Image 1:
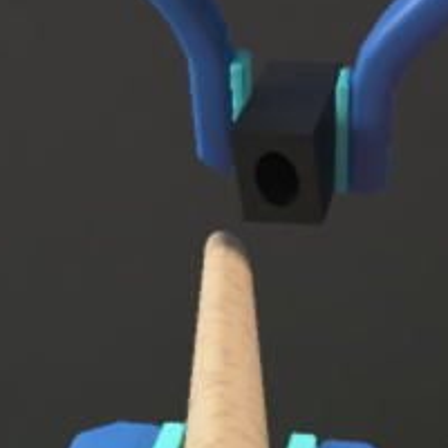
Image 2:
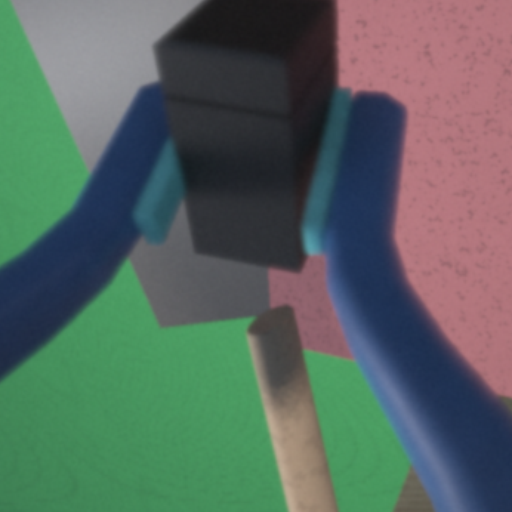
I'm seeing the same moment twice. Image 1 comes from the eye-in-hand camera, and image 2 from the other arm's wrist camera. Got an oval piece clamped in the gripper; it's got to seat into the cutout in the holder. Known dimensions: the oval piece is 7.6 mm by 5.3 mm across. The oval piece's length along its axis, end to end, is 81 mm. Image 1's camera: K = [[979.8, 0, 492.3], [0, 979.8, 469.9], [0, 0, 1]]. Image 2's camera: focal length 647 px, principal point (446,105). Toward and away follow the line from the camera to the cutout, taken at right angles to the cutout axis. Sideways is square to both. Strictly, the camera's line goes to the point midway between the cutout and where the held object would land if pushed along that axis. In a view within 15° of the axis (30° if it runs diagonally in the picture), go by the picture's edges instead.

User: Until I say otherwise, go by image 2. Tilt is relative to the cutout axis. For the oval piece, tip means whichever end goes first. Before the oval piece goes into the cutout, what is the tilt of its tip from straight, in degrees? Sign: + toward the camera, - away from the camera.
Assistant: -25°
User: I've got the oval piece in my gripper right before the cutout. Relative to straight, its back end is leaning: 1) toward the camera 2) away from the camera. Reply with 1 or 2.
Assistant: 1
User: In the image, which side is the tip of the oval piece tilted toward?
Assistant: Left
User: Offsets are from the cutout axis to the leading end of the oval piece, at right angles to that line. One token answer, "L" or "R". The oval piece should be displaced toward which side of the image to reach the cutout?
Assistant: R
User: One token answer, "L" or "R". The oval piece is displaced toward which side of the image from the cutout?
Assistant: L
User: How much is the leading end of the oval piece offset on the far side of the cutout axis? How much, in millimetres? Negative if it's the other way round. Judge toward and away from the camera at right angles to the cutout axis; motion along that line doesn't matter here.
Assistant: 1.7
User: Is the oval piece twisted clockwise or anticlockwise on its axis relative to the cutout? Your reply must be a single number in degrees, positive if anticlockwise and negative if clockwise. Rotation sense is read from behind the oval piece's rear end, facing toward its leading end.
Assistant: 14
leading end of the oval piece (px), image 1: (228,260)
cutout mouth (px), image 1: (277,179)
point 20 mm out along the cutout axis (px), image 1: (244,253)
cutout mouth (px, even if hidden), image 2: (272,217)
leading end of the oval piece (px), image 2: (270,319)
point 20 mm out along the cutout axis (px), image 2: (283,326)
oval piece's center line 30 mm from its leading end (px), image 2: (313,506)
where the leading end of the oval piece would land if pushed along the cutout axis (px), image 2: (257,209)
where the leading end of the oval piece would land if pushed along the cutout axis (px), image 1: (263,184)
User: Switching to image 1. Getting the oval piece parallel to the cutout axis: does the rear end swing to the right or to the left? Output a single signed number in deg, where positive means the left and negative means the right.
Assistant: 5
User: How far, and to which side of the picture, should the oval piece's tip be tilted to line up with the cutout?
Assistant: 5° to the right
